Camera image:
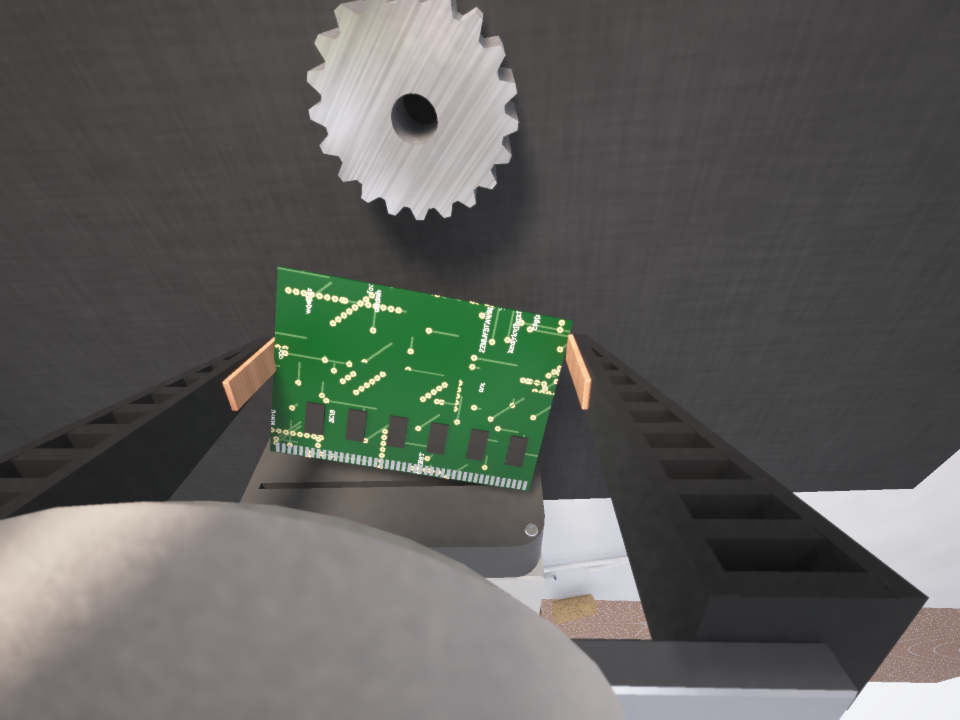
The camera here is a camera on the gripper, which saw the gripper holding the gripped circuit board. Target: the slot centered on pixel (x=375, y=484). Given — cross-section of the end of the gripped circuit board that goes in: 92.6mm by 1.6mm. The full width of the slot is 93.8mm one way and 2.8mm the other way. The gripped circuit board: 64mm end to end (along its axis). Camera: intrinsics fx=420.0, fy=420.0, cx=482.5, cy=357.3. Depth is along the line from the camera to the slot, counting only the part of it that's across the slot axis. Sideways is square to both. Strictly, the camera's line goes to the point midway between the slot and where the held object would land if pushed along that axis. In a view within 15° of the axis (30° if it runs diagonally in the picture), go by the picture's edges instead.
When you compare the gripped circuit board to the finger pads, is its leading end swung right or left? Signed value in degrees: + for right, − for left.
-11.7
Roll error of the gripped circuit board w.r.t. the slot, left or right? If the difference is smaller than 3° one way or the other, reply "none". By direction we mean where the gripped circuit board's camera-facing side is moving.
none
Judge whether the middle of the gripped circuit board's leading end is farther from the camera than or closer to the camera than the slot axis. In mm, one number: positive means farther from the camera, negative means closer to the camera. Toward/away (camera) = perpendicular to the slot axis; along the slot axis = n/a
-12.2
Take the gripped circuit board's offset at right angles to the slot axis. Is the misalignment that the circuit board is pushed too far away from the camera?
No
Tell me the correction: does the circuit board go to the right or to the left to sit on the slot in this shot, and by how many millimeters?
To the left, 11.0 millimeters
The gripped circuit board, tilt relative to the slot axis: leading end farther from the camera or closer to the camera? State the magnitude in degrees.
closer, 17.5°
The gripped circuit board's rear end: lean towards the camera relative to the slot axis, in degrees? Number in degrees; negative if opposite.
-17.5
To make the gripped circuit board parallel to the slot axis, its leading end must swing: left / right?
right
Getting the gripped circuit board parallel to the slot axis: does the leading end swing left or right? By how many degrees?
right, 22.0°
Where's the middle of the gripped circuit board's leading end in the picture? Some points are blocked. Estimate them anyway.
(402, 470)
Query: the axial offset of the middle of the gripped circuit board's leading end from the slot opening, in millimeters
18.9 mm
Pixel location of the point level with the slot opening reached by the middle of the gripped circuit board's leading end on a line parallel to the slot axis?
(410, 497)
